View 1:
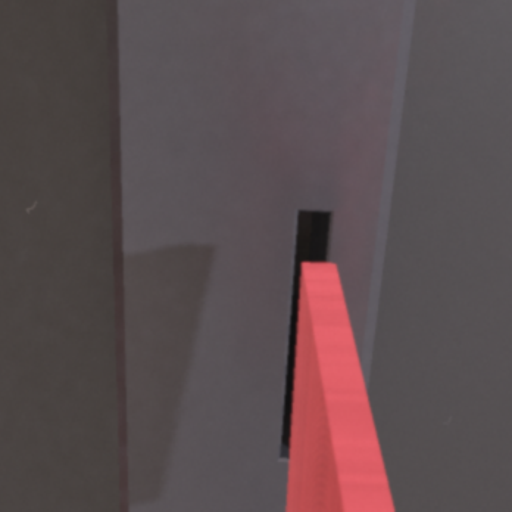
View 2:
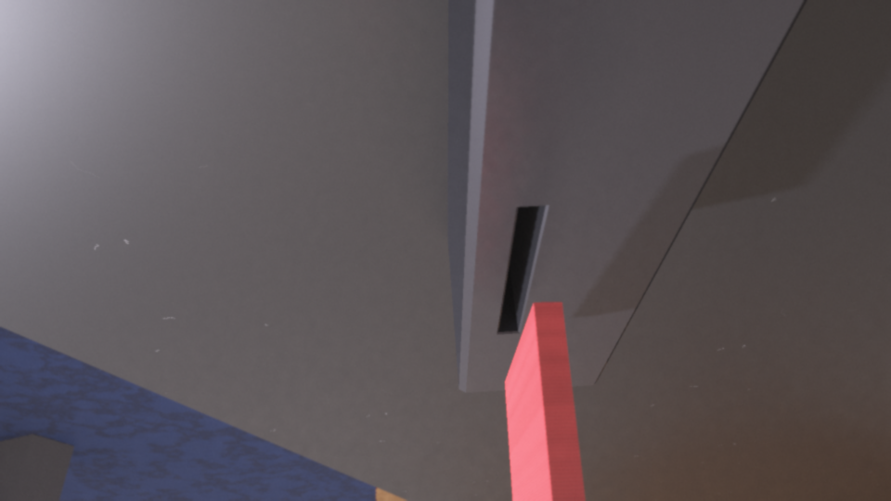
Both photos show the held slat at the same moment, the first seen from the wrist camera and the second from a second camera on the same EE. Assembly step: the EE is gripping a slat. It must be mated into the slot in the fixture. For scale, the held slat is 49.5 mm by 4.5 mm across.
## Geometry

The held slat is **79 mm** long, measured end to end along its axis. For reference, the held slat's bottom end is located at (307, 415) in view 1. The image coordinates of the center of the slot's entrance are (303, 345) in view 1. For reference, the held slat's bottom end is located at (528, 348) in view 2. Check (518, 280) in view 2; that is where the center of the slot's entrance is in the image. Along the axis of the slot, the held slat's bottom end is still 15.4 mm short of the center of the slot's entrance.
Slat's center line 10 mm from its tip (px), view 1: (314, 461)
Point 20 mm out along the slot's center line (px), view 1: (308, 438)
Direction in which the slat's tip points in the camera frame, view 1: [0.05, -0.33, 0.94]
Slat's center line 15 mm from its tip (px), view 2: (535, 427)
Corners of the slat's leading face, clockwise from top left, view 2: (533, 301), (562, 301), (524, 380), (505, 381)
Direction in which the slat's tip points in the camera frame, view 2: [-0.02, -0.89, 0.45]
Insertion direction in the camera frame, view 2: [-0.06, -0.83, 0.55]
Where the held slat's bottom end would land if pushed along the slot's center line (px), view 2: (518, 280)
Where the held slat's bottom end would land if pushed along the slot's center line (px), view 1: (303, 345)

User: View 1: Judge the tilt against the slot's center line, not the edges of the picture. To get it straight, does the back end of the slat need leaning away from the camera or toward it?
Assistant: Away from the camera

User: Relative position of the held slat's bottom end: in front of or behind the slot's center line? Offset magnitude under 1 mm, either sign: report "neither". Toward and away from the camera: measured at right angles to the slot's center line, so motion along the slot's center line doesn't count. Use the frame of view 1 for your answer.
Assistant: neither

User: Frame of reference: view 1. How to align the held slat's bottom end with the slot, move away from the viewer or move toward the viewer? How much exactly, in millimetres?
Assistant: 0.1 mm away

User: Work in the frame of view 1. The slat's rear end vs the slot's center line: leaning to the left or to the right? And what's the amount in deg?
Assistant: 3 deg right

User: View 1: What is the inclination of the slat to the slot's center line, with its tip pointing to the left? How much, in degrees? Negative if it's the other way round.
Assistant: 3
